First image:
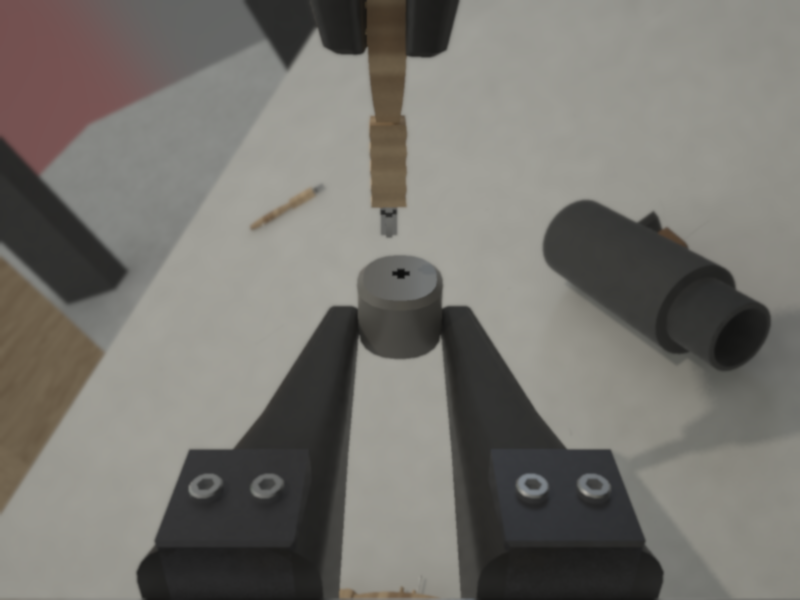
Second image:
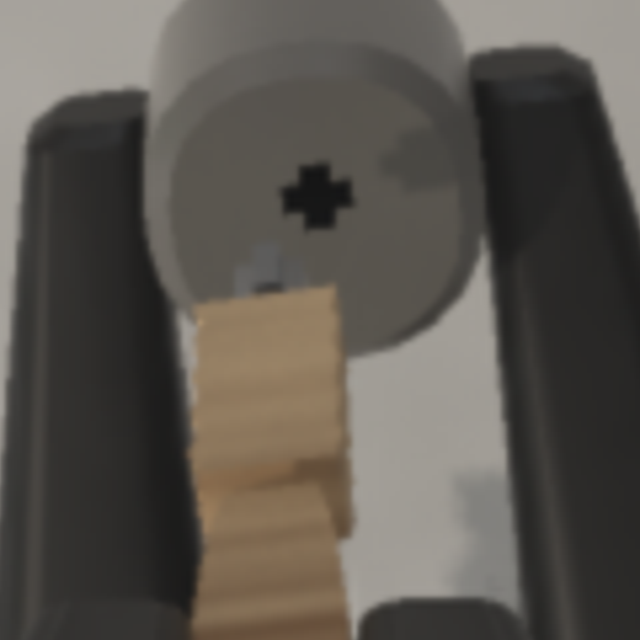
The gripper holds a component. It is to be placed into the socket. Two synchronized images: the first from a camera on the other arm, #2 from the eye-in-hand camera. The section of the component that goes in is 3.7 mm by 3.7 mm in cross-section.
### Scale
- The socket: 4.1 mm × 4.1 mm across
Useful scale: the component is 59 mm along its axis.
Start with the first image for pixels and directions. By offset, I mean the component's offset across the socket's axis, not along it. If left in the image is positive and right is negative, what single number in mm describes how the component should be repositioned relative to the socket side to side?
-3 mm

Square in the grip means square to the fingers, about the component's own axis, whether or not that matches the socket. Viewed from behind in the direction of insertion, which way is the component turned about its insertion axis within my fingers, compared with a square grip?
Anticlockwise

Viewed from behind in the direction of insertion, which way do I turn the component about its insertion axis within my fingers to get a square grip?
Clockwise
